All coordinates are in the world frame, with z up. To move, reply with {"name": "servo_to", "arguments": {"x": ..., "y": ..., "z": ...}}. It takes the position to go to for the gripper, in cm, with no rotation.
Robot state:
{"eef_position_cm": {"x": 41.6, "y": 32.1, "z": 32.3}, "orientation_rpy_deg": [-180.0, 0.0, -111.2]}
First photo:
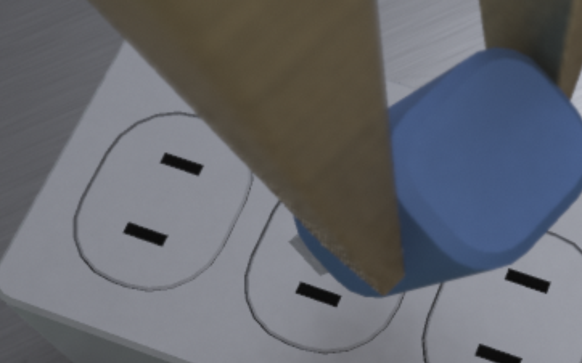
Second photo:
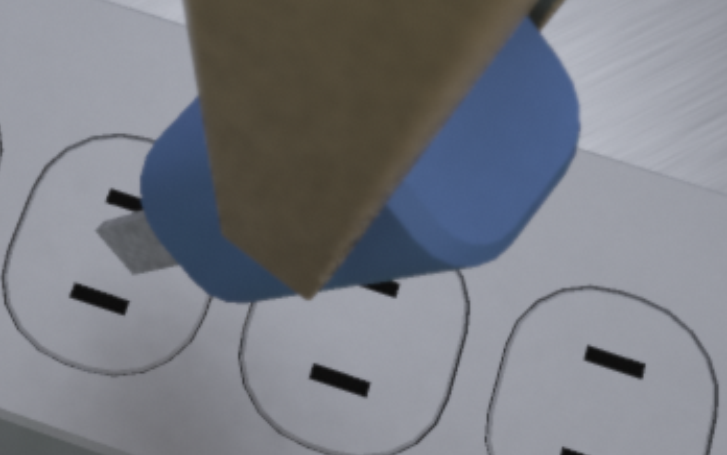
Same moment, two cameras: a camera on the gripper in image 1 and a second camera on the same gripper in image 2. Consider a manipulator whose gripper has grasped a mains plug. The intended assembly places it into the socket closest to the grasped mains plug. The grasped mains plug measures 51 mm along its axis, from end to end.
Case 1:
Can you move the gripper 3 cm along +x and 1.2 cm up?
{"name": "servo_to", "arguments": {"x": 44.6, "y": 32.1, "z": 33.5}}
